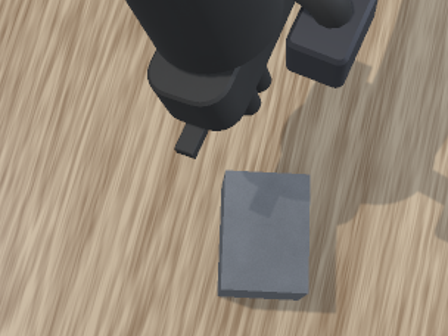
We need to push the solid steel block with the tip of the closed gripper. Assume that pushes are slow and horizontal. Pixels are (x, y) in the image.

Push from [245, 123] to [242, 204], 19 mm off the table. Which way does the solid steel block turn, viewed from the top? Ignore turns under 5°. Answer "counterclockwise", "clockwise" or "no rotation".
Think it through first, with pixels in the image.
In the image, it goes mostly down.
The center of mass is at [262, 236].
The push's line passes left of the center of mass.
Pushing down, left of the center of mass, turns it counterclockwise.
Answer: counterclockwise
